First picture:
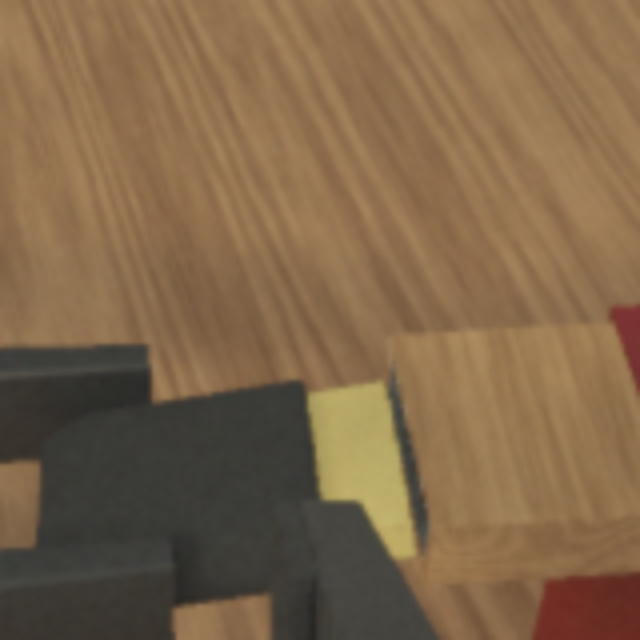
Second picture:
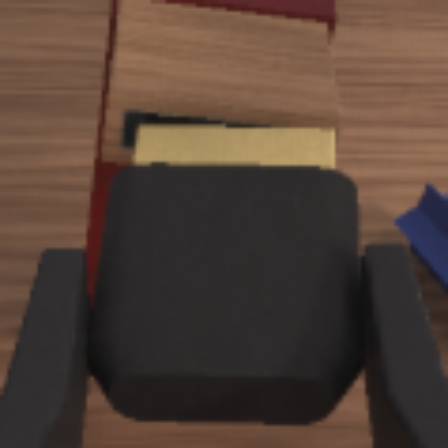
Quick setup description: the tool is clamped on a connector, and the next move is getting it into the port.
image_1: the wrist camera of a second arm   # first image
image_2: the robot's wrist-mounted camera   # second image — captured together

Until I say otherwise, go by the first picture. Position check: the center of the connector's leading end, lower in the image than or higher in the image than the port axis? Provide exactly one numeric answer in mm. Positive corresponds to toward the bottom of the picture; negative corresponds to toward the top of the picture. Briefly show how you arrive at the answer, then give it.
Leading end at (400, 465), port at (407, 456)
Gap along the axis ≈ 1.3 mm
Pushed straight in, it lands at (410, 464)
Its miss has a component of 8.0 px toward the bottom of the picture
Scale that way ≈ 7.87 px/mm
Offset = 8.0 / 7.87 = 1.0 mm
Answer: 1.0
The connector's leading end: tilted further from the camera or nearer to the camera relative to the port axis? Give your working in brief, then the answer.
If it were straight, the connector would be seen about 80° from end-on
It's seen about 89° from end-on
Its rear end leans 89 - 80 = 9° further from the camera, so its leading end points nearer to the camera
Answer: nearer
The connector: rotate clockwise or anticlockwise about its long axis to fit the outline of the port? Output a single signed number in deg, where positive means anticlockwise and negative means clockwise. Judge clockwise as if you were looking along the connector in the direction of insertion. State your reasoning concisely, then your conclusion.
Across its leading end, its midline runs from (397, 446) to (402, 483)
Matched to the port, that would run from (398, 449) to (402, 480)
So it's rolled about 9° anticlockwise
Answer: -9
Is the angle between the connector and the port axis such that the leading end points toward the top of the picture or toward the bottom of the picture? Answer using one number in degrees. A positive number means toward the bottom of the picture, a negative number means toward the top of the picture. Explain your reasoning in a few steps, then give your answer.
Leading end at (400, 465)
30 mm back along its center line: (167, 500)
If it were straight, that would be at (163, 479)
The difference has a component of 21.4 px toward the bottom of the picture
At about 7.84 px/mm, that's 21.4 / 7.84 = 2.7 mm
Its rear end leans asin(2.7 / 30) = 5° that way, so its leading end points toward the top of the picture
Answer: -5
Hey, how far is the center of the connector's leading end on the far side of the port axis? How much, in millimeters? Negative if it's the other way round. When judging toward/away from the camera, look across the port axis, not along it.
-2.1
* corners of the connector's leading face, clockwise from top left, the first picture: (385, 380), (411, 520), (416, 557), (390, 416)
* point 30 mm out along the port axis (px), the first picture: (173, 471)
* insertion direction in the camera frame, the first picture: [1.00, -0.06, 0.01]
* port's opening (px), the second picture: (221, 140)
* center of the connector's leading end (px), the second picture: (236, 142)
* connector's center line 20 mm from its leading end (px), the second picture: (230, 243)
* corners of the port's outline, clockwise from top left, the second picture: (125, 109), (321, 132), (313, 169), (120, 147)
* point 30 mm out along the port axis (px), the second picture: (222, 268)
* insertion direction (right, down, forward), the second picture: [-0.04, -0.55, 0.83]
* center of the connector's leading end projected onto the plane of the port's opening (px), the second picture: (236, 136)
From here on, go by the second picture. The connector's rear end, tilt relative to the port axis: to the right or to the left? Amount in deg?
3 deg left
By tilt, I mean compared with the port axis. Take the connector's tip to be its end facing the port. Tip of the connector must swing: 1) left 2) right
1
